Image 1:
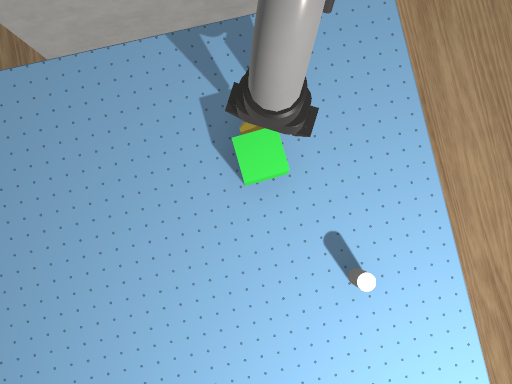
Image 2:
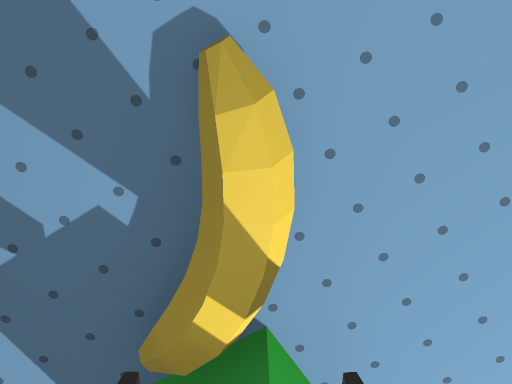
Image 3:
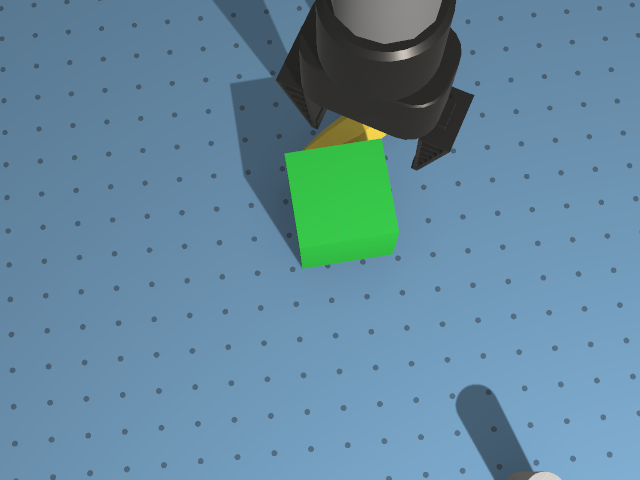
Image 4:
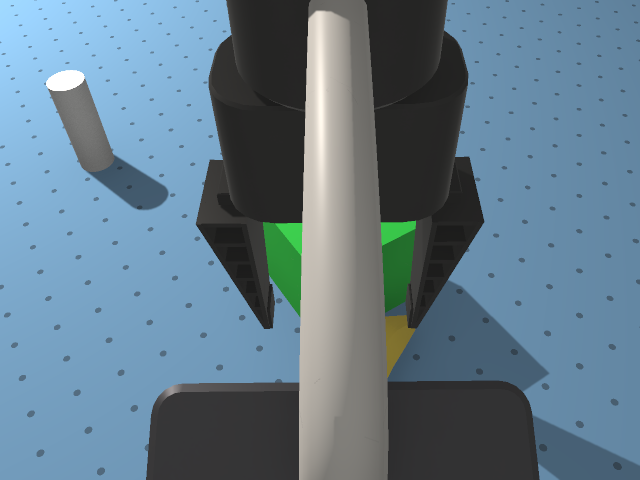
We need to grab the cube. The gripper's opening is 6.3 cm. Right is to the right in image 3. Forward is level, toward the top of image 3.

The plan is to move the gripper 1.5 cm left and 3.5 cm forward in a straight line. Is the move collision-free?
Yes
